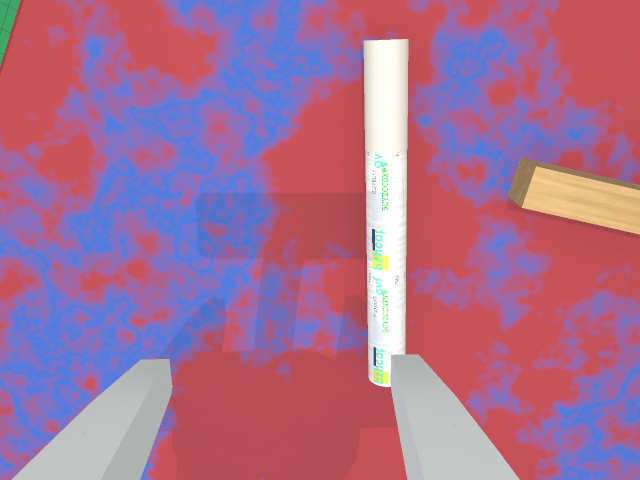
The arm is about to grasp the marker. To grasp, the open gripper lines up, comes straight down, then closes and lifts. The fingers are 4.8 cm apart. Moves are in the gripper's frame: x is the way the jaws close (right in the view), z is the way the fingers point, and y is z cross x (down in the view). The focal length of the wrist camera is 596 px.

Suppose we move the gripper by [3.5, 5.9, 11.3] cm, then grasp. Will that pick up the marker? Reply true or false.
true
